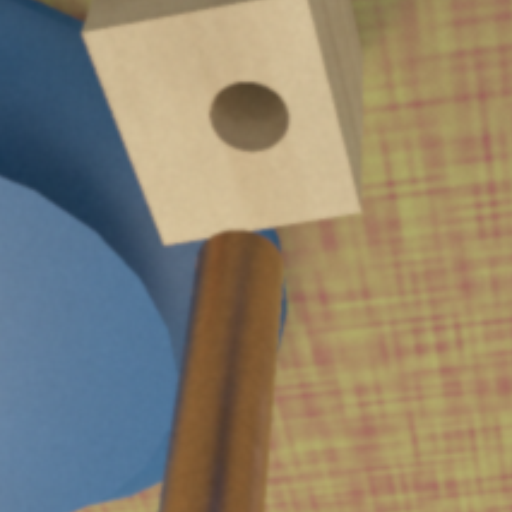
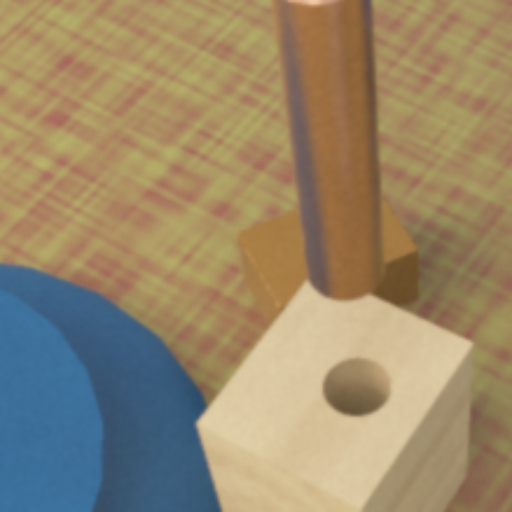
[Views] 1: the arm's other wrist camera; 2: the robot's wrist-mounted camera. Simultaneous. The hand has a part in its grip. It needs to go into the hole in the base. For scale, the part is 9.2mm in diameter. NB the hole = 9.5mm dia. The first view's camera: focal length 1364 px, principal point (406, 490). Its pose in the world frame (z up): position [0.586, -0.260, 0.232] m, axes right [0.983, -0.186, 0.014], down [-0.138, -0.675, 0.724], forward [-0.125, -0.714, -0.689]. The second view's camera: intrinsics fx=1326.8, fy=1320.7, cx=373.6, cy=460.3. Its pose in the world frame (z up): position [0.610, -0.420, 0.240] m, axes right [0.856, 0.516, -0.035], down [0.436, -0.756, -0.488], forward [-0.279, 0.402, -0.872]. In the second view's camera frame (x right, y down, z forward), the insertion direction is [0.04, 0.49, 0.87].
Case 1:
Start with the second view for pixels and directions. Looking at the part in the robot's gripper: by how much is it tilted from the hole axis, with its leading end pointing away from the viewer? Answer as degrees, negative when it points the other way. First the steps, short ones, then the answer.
If it were straight, the part would be seen about 37° from end-on
It's seen about 37° from end-on
Its rear end leans 37 - 37 = 0°
=> 0

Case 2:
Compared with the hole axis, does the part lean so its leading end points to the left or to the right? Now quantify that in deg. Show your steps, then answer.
Leading end at (346, 274)
30 mm back along its center line: (329, 86)
If it were straight, that would be at (329, 86)
The difference has a component of 0.0 px to the left
At about 10.27 px/mm, that's 0.0 / 10.27 = 0.0 mm
Its rear end leans asin(0.0 / 30) = 0° that way
=> 0°

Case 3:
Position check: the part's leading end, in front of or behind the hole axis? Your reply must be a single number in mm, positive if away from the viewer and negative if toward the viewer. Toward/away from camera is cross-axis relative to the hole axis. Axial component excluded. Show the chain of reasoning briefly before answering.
The second view: leading end at (346, 274), hole at (357, 386)
The first view: leading end at (240, 260), hole at (249, 117)
Let g be the gap along the axis, d the offset away from the second view's camera, and s the offset to the right in the second view
s ≈ -0.2 mm
In the second view it looks 13.3 mm out along the axis: 0.54 g + 0.84 d = 13.3
In the first view it looks 14.5 mm out along the axis: 0.52 g - 0.46 d - 0.72 s = 14.5
Solving: g = 26.5 mm, d = -1.2 mm
=> -1.2

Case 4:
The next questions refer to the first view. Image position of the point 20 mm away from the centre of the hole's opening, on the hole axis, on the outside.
(237, 216)

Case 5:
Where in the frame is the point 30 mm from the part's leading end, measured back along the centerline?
(217, 462)

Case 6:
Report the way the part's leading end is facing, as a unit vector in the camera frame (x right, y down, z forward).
[-0.01, -0.72, 0.69]

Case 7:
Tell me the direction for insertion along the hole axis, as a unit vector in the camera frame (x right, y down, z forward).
[-0.01, -0.72, 0.69]

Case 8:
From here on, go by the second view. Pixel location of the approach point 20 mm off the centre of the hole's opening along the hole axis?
(349, 299)

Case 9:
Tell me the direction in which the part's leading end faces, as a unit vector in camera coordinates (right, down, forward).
[0.04, 0.49, 0.87]

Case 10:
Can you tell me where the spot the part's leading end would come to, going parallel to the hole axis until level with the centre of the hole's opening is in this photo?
(356, 394)

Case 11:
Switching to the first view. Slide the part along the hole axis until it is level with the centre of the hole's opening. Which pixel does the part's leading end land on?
(256, 124)
